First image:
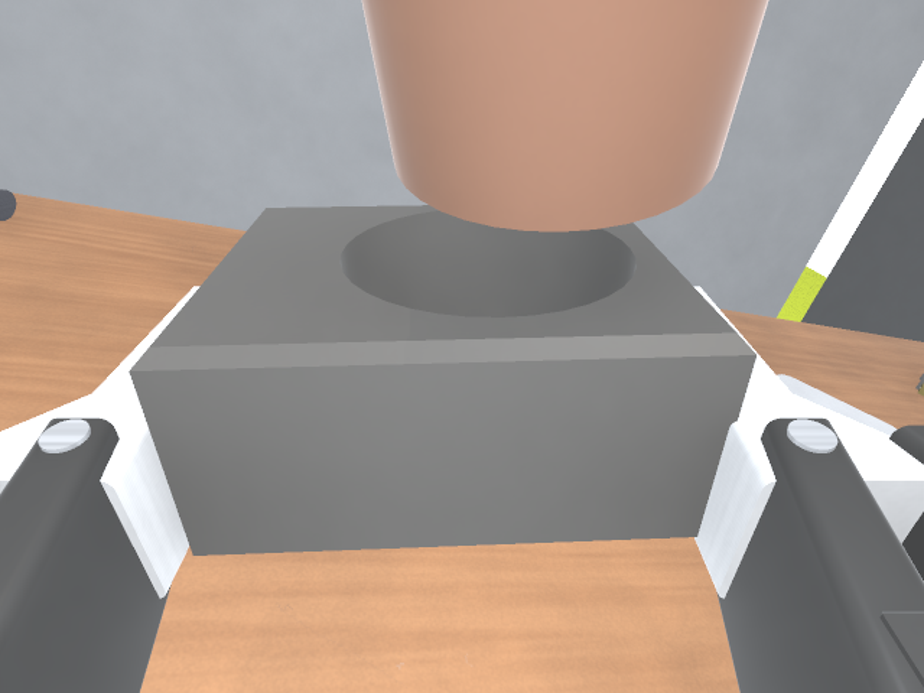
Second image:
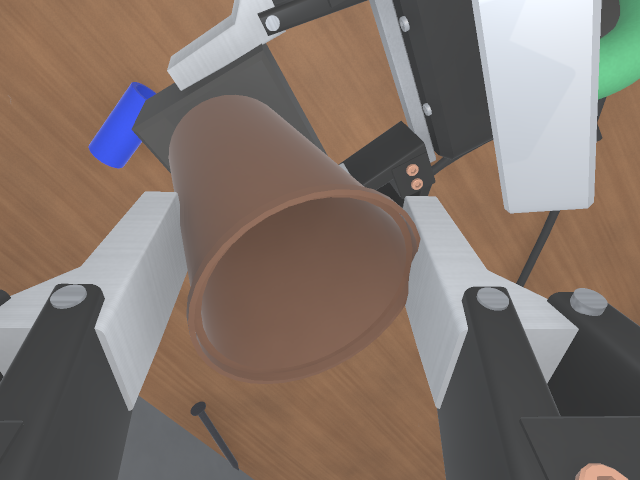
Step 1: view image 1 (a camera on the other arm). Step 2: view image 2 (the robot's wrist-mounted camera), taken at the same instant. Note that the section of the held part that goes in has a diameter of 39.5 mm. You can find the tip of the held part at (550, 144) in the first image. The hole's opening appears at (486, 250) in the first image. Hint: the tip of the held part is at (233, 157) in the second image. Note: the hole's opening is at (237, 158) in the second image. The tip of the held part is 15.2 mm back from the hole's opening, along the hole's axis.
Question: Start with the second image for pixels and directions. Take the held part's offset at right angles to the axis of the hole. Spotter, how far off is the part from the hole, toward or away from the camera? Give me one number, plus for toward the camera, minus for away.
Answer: +8 mm
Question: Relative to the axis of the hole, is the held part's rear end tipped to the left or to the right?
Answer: Right
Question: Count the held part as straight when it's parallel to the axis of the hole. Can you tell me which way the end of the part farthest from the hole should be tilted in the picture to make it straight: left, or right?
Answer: Left
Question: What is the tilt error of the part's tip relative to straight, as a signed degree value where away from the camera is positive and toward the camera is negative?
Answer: +4°
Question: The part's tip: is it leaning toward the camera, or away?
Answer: away
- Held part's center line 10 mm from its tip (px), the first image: (554, 60)
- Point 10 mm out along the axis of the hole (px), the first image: (488, 180)
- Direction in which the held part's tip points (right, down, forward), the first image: [0.06, 0.72, 0.69]
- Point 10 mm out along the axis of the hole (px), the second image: (237, 171)
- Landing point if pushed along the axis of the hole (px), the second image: (233, 137)
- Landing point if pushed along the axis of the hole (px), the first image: (542, 258)
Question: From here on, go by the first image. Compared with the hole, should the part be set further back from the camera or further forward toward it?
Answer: Further back
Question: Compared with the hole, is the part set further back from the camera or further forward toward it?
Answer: Further forward
